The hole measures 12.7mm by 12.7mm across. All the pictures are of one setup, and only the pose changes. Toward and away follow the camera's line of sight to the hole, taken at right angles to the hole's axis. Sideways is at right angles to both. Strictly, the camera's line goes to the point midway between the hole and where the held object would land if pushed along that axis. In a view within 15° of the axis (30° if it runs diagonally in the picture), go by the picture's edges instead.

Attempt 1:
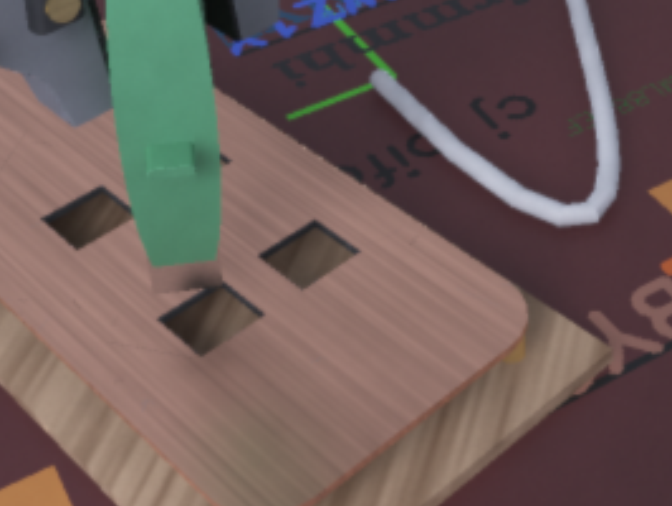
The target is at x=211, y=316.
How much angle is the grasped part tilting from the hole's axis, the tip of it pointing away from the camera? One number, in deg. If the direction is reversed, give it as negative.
9
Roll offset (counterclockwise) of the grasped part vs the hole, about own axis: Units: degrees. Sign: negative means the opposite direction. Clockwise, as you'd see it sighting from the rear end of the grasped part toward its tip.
-31
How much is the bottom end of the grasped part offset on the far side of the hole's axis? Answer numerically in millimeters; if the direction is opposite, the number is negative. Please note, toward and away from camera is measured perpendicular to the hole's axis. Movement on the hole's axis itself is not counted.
1.7
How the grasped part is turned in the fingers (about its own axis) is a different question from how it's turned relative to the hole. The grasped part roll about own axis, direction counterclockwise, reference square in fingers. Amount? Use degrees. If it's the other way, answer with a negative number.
-32
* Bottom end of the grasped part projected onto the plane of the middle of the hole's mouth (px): x=198, y=313
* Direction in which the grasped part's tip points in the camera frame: [-0.10, 0.72, 0.69]
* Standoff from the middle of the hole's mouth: 11.0 mm

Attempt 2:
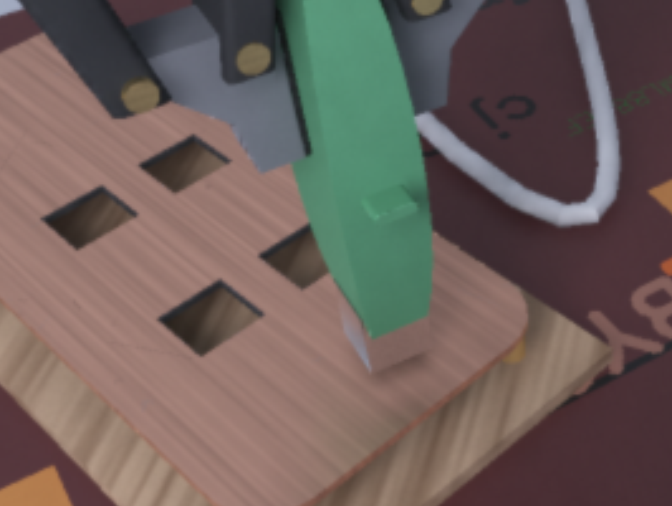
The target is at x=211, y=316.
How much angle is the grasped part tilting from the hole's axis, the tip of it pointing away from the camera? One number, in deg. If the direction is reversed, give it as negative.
-1
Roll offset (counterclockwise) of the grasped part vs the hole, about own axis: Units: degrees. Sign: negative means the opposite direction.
-17
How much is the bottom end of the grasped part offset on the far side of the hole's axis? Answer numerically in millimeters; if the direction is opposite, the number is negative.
-16.5
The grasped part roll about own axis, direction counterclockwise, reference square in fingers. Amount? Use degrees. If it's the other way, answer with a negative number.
0
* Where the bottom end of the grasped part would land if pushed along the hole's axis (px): x=389, y=345
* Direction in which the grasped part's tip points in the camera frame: [0.08, 0.80, 0.59]
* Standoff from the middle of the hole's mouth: 1.1 mm

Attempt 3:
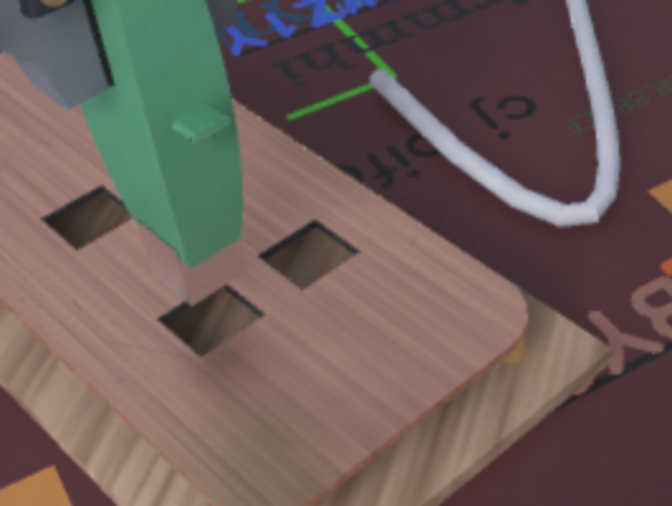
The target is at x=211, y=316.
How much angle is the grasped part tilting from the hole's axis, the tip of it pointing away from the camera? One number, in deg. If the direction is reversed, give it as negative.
0
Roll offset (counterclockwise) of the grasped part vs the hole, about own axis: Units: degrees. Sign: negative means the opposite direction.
0
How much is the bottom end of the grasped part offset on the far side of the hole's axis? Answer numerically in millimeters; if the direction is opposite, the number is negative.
0.0
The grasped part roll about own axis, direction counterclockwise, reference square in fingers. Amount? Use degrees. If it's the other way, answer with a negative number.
0
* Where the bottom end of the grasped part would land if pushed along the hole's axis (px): x=211, y=316
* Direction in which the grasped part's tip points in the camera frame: [0.05, 0.79, 0.61]
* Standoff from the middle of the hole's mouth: 9.8 mm

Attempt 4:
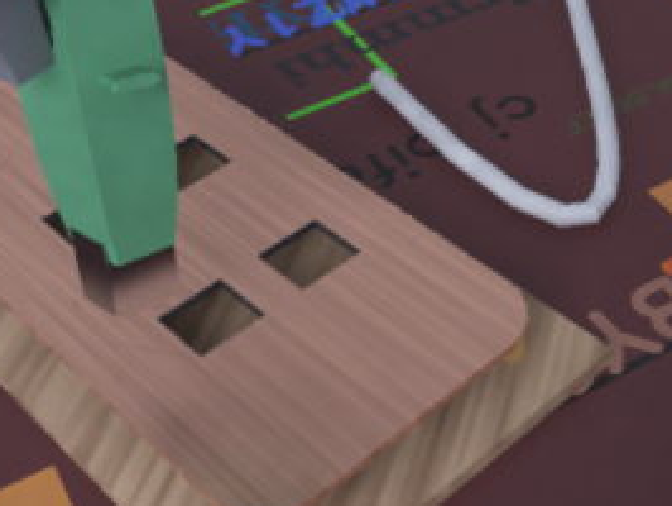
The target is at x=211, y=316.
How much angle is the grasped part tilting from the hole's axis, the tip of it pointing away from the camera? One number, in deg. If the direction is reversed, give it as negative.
-17
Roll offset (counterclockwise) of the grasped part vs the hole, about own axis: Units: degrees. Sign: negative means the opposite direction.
-1
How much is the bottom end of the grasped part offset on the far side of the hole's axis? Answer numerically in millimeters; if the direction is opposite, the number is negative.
-8.1
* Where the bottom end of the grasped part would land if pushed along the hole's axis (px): x=156, y=368
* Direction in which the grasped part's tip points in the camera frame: [0.08, 0.93, 0.35]
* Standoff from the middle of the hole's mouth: 16.4 mm

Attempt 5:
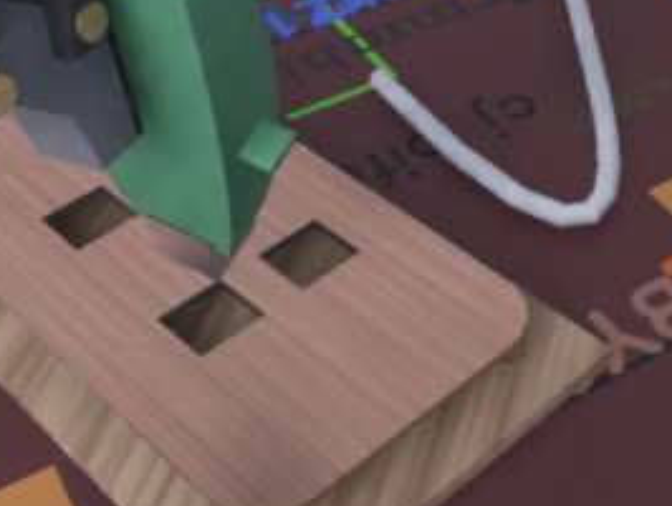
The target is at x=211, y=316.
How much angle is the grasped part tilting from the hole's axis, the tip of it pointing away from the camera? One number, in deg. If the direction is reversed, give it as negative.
22
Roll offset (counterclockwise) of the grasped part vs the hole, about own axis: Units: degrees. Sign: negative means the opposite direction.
21
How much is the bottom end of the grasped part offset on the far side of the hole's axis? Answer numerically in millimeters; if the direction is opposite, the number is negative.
-8.0
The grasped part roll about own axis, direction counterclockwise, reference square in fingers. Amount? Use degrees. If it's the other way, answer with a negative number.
3
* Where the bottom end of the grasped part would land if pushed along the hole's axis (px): x=233, y=344
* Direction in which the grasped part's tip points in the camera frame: [-0.11, 0.53, 0.84]
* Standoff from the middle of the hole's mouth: 23.3 mm
